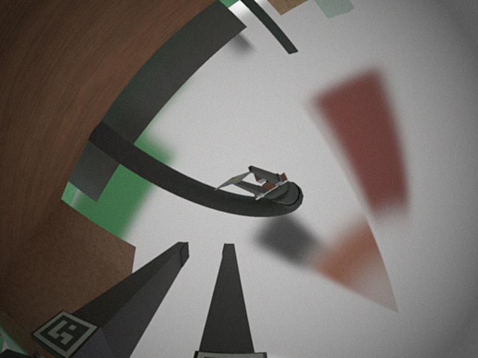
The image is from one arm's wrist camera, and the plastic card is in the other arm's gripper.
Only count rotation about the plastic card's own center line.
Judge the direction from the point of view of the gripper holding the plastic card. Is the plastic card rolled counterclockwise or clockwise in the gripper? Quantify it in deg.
counterclockwise, 14 degrees

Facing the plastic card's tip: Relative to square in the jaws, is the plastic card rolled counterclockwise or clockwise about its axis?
clockwise

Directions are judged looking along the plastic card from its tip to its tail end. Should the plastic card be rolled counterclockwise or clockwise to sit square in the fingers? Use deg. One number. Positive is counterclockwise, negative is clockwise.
14
